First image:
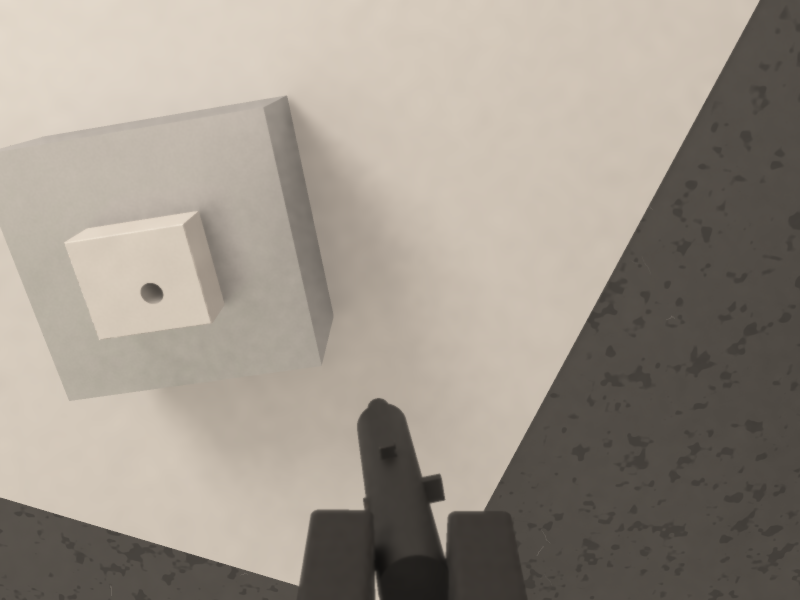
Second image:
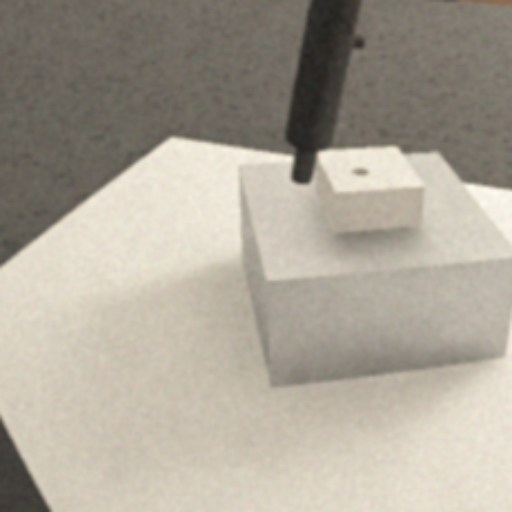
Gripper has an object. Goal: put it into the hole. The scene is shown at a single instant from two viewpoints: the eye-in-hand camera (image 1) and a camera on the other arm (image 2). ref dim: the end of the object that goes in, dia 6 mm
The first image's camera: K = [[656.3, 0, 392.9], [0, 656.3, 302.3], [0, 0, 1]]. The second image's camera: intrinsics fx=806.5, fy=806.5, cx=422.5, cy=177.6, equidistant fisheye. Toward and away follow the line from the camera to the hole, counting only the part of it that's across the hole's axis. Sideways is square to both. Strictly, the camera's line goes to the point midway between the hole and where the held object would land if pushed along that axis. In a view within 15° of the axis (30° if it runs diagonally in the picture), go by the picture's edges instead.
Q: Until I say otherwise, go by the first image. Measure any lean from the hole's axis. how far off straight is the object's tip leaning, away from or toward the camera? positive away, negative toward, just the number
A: +11°

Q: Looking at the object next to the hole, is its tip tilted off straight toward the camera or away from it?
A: Its tip is tilted off away from the camera.

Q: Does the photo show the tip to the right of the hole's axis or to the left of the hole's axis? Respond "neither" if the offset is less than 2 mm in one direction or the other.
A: right

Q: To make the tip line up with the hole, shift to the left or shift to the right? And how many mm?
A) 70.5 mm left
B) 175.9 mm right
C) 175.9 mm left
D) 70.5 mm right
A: A

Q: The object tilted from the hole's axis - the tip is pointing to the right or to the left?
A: left

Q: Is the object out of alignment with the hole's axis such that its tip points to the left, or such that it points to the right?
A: left
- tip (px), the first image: (378, 408)
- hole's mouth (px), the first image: (151, 293)
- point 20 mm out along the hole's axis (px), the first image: (125, 320)
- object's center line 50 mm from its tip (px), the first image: (398, 507)
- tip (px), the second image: (301, 179)
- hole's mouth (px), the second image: (360, 171)
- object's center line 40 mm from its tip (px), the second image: (328, 36)
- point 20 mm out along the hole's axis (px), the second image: (362, 118)
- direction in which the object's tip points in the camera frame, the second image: [-0.23, 0.84, 0.48]
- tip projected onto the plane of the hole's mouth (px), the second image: (301, 273)
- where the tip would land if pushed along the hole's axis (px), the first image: (381, 359)

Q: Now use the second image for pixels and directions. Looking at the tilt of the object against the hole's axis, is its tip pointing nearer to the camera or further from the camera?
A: further

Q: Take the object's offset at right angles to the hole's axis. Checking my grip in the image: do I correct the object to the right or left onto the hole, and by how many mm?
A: Right, 17.7 mm
